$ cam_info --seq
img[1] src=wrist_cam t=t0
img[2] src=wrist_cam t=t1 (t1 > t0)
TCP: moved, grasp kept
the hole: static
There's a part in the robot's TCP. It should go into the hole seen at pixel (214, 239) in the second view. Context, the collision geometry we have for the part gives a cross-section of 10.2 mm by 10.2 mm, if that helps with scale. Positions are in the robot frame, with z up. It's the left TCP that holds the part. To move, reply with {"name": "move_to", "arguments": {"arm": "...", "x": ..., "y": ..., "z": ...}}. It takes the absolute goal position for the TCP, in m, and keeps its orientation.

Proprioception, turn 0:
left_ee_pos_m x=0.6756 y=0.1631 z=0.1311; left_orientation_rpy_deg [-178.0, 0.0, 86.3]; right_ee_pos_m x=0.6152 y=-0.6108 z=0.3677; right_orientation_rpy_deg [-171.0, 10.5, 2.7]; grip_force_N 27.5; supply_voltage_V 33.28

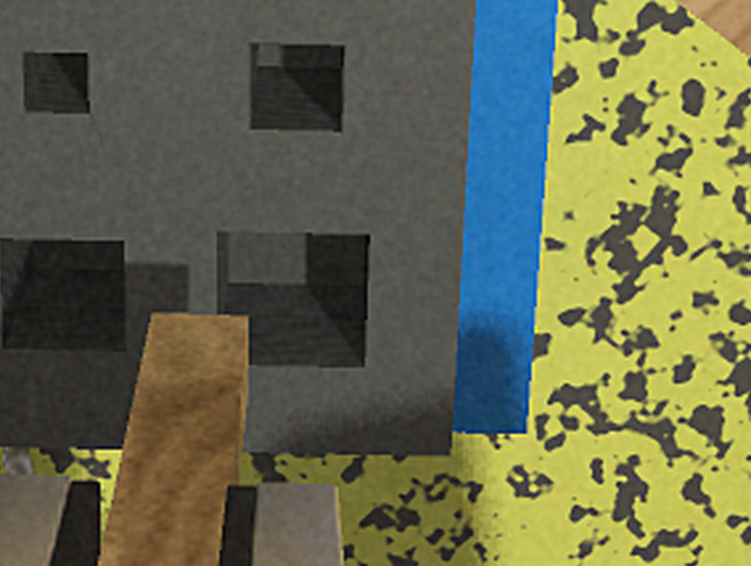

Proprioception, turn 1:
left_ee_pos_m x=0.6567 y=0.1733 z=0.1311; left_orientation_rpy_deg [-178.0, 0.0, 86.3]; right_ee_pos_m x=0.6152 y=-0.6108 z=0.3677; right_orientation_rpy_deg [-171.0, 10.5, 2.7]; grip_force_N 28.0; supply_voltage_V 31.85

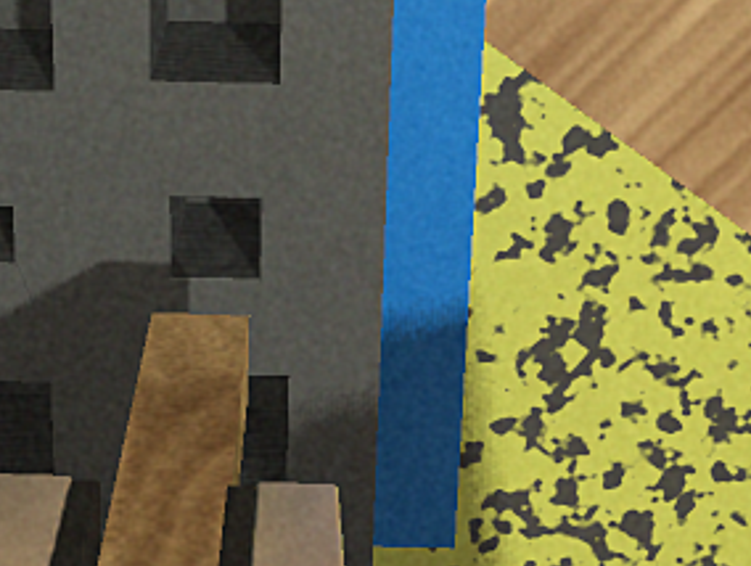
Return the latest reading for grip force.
28.0 N

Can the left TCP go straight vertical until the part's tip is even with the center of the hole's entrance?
{"name": "move_to", "arguments": {"arm": "left", "x": 0.6567, "y": 0.1733, "z": 0.1102}}

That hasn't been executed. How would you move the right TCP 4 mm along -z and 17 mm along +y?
{"name": "move_to", "arguments": {"arm": "right", "x": 0.6152, "y": -0.5938, "z": 0.3637}}
